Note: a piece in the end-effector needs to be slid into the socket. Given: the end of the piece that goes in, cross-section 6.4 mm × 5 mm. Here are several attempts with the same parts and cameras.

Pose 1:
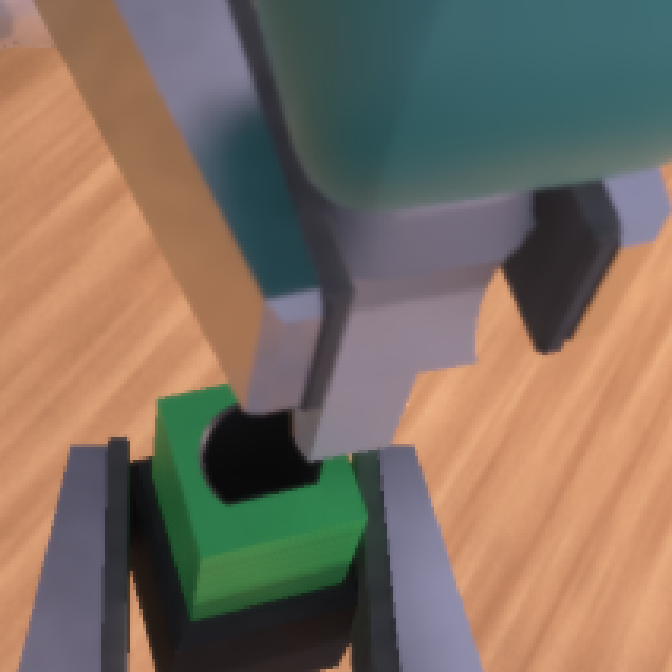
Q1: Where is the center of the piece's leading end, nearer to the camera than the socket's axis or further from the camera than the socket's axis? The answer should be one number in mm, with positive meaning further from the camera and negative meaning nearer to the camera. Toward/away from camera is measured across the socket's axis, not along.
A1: +2.6

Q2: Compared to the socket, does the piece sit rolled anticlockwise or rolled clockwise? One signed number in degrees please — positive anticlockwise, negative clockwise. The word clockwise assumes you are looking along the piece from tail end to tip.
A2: -4
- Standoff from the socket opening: 1.8 mm

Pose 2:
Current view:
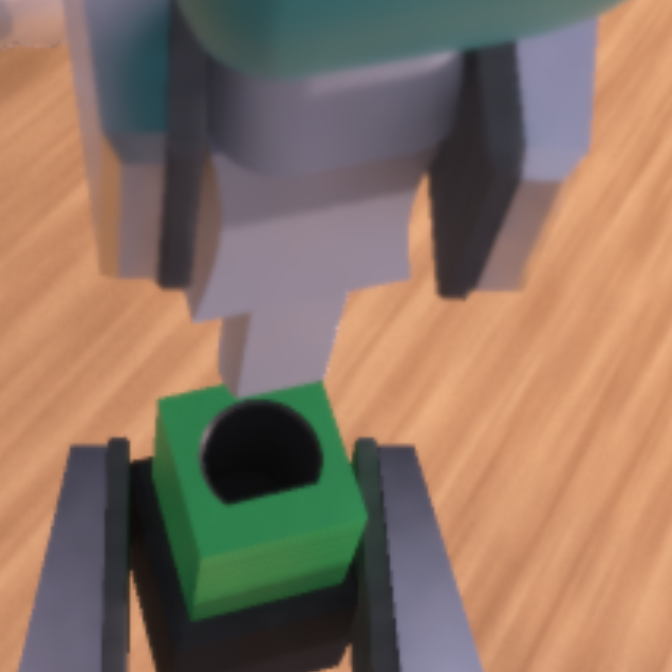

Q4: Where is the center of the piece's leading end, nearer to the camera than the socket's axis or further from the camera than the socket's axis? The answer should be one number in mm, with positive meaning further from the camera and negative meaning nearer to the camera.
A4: +1.1

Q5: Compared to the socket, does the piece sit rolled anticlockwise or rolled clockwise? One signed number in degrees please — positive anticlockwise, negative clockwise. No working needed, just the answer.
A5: -1
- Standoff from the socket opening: 11.4 mm

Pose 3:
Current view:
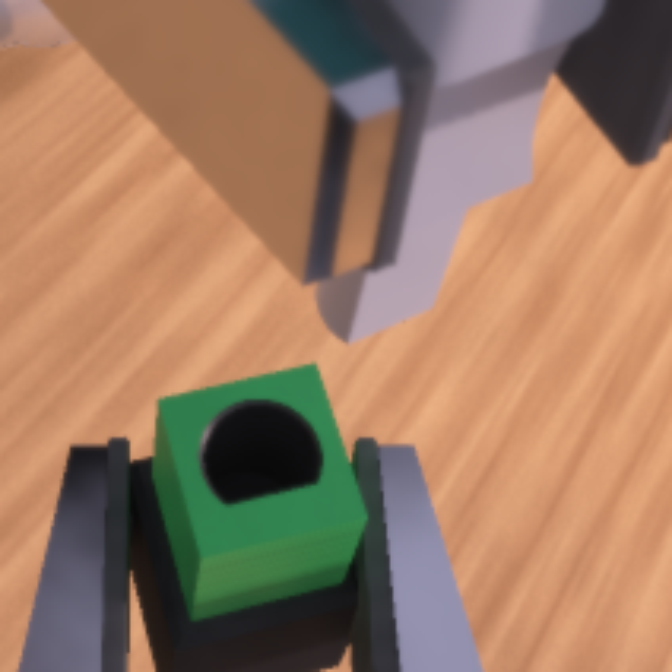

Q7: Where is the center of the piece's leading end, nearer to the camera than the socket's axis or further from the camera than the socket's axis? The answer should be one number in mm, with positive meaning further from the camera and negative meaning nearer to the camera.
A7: +2.6

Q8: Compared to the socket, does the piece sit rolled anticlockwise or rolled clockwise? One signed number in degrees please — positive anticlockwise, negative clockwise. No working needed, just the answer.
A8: +10
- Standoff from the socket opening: 19.3 mm

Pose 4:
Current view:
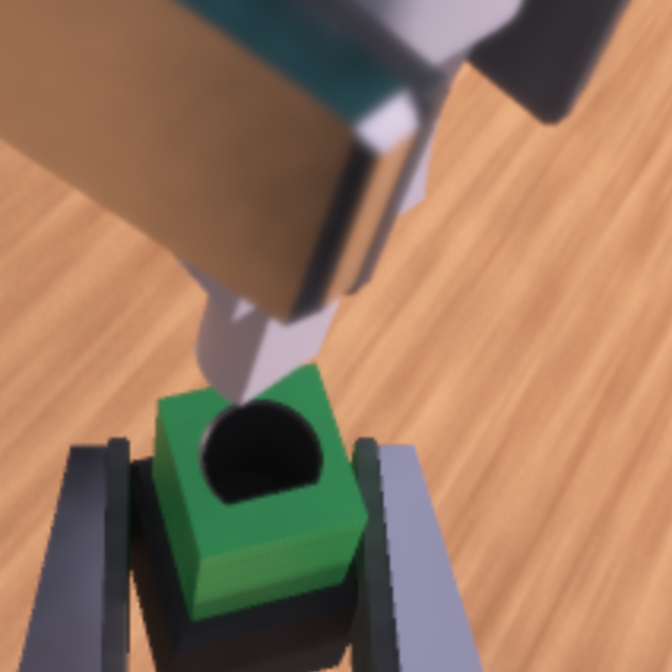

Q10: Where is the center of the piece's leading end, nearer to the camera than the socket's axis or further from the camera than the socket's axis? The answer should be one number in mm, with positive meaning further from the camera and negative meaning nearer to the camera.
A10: -3.8

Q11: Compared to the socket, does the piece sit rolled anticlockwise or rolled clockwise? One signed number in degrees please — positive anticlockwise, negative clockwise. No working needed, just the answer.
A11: +23
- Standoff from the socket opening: 22.3 mm

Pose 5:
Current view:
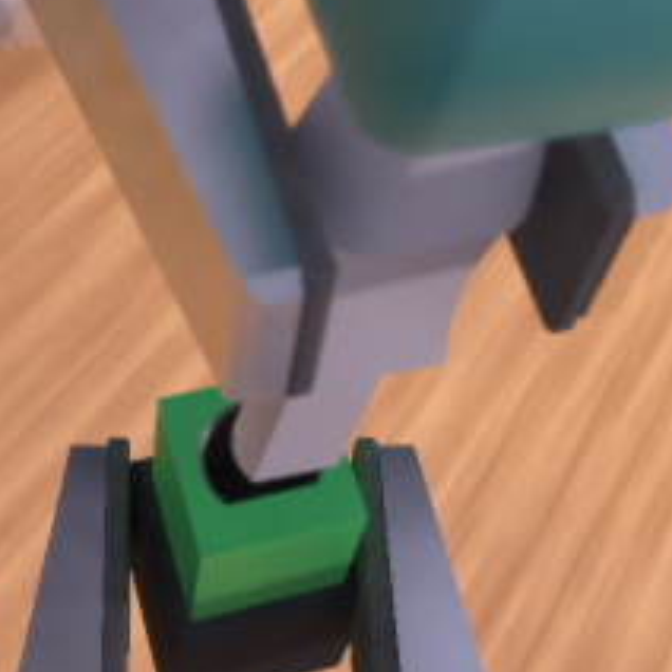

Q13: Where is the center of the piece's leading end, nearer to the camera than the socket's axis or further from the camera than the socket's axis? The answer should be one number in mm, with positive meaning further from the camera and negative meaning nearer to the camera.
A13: -2.2

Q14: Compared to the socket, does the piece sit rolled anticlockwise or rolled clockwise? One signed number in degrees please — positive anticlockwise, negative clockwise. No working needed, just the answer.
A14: 0
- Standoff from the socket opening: 7.8 mm
